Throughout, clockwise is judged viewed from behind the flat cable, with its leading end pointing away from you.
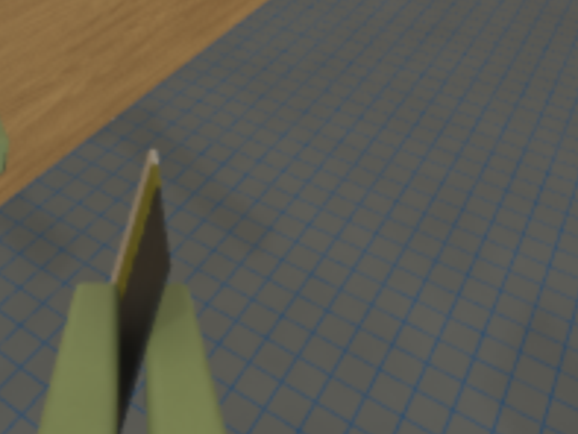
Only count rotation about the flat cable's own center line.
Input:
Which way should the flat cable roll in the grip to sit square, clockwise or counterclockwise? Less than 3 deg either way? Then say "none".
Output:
Counterclockwise
